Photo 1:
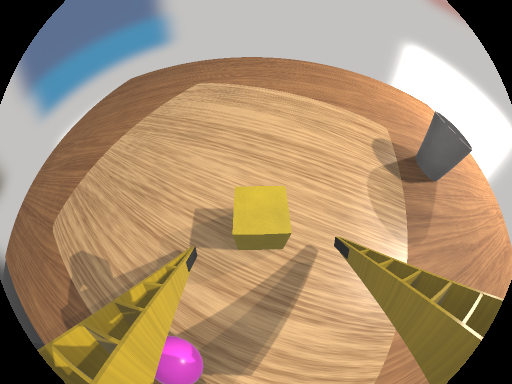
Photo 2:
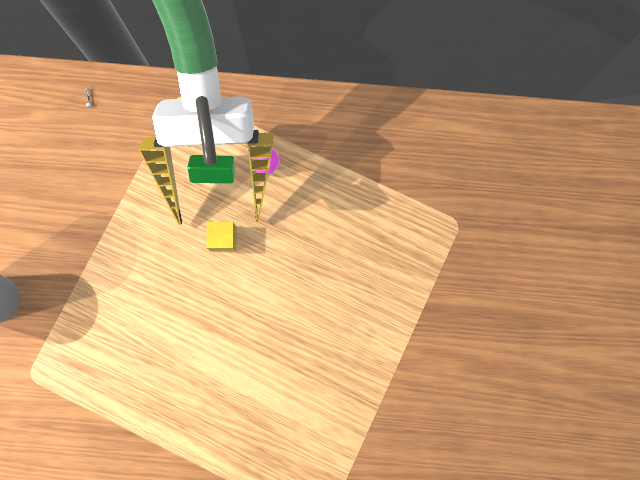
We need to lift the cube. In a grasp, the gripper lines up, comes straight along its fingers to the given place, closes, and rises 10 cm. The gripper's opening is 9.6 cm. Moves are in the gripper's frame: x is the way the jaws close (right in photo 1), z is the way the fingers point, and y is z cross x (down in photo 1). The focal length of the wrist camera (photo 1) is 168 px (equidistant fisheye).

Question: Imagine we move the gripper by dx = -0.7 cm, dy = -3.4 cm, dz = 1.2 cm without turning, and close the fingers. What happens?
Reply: It's held firmly, and lifts cleanly.

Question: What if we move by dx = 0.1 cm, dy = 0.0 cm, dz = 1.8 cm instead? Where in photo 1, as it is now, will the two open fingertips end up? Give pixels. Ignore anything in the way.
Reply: (203, 240) and (325, 231)

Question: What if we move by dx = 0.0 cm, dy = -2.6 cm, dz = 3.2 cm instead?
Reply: (203, 203) and (319, 196)
